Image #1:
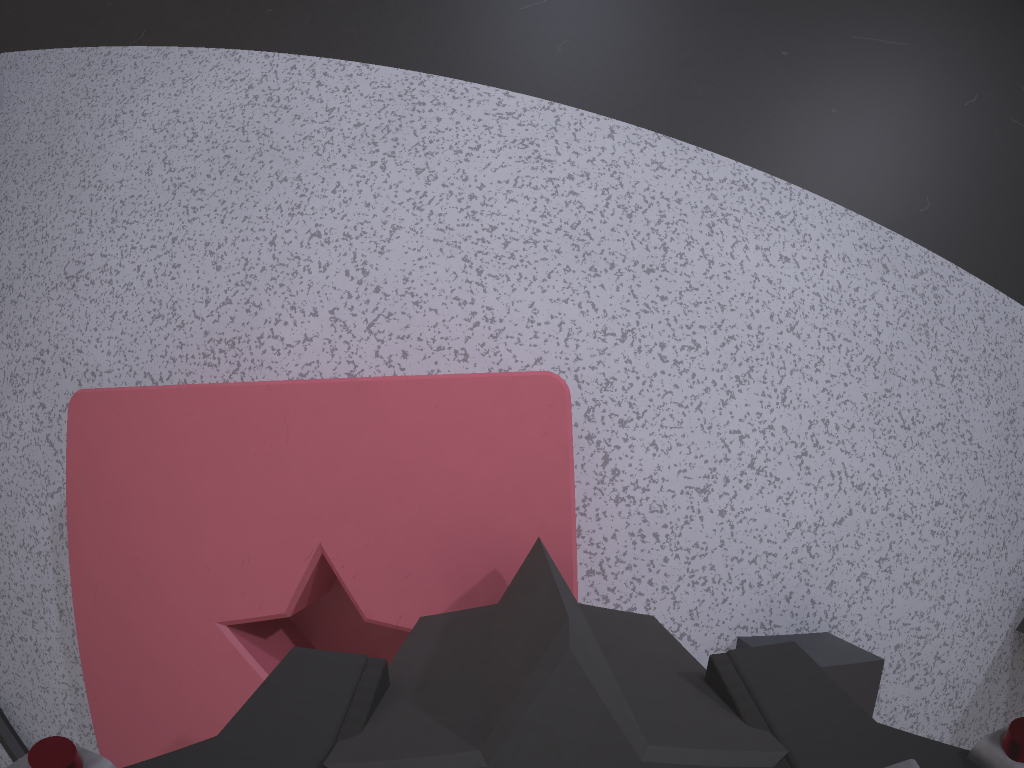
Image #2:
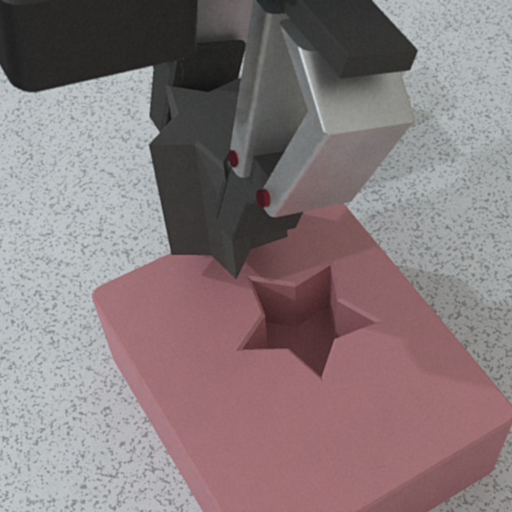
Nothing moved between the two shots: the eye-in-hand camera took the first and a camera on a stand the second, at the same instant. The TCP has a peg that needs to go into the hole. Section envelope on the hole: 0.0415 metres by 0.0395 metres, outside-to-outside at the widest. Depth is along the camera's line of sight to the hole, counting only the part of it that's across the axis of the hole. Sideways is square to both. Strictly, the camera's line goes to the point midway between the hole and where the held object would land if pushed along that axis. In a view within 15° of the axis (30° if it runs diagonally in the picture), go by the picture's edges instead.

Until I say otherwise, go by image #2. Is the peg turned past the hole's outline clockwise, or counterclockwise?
clockwise
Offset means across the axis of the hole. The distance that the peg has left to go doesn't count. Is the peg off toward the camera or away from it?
away
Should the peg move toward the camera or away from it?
toward
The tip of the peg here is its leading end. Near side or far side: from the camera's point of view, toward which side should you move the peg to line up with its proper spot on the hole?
Near side
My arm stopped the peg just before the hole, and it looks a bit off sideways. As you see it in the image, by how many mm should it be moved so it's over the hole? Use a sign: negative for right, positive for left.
-22.1 mm
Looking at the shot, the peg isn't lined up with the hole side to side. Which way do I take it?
Right
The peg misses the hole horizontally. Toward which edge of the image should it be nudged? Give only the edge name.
right
